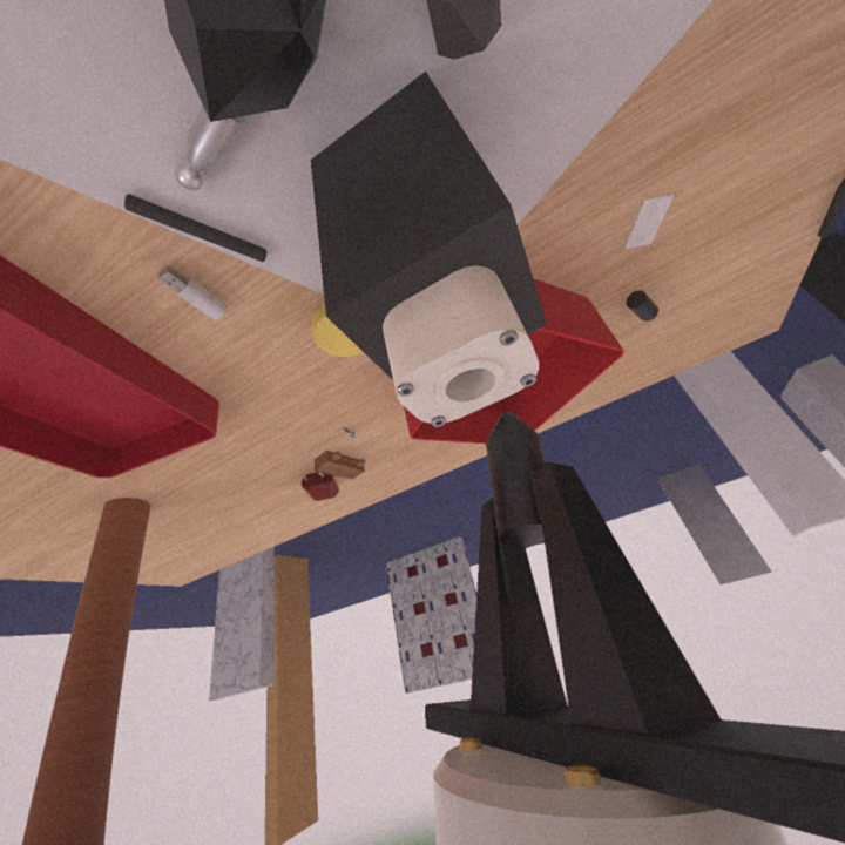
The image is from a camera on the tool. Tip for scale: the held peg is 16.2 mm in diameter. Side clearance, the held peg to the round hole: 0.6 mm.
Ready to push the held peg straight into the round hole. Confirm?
Not yet. Tilt the held peg's tail end 9° right and 7° away from the camera, pivoting on its tip. Shift the held peg 7.7 mm left and 3.9 mm toward the camera. Then guide it straight in.
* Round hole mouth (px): [470, 386]
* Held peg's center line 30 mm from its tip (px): [524, 503]
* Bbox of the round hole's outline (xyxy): [445, 368, 495, 401]
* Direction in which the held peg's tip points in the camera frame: [-0.02, -0.80, 0.60]
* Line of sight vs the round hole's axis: 55°
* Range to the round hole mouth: 12.7 cm
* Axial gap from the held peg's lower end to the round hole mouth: 13.8 mm
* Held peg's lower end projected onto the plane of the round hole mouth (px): [494, 383]
